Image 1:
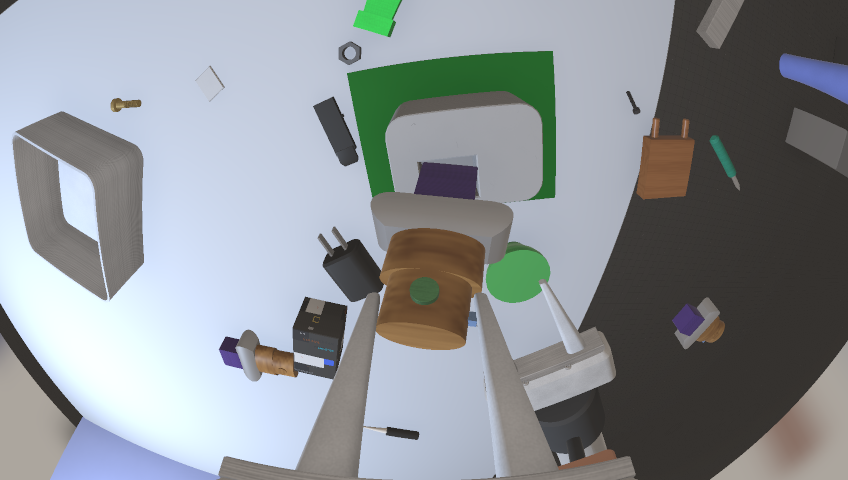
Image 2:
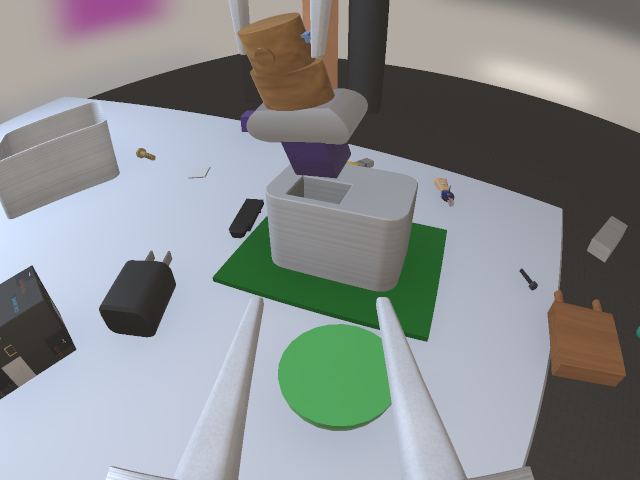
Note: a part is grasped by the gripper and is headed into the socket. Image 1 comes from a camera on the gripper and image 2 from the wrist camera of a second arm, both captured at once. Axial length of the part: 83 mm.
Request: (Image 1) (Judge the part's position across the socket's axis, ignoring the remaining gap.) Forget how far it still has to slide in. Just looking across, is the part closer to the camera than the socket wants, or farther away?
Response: closer
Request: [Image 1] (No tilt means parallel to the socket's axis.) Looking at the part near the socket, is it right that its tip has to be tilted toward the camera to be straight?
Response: No
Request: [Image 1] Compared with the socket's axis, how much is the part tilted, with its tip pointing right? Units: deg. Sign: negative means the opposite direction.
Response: 12
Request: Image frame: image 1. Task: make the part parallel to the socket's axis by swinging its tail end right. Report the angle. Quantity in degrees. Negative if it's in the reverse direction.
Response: 12
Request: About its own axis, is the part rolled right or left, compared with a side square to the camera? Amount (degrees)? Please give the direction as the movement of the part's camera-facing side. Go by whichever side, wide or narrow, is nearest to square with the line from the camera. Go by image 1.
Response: left, 7 degrees
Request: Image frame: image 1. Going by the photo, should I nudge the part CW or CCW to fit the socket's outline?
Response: Nudge it 8° CCW.
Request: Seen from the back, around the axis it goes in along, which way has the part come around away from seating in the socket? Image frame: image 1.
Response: Clockwise
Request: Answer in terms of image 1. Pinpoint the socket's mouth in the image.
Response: (449, 179)
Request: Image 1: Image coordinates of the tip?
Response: (450, 178)
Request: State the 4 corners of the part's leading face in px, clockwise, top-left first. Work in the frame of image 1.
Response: (424, 162), (476, 166), (474, 195), (425, 190)
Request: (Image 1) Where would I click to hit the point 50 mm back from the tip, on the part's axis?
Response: (434, 261)
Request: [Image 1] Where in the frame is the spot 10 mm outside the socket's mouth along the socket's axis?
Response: (450, 187)
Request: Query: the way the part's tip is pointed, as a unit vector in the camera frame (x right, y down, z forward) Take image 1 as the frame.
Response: [0.17, -0.75, 0.64]
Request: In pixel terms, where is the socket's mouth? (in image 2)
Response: (320, 188)
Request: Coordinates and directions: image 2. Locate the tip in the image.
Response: (323, 165)
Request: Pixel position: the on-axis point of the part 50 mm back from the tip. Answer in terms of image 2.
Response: (292, 85)
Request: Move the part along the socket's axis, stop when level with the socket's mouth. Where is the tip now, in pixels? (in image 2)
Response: (323, 184)
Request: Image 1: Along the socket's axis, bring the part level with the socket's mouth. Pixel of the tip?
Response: (448, 170)
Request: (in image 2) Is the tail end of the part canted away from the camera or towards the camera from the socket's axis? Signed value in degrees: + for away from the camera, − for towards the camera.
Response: -12
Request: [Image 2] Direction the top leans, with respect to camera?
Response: Toward the camera.
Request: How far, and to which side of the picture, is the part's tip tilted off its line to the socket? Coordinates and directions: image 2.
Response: 17° to the right
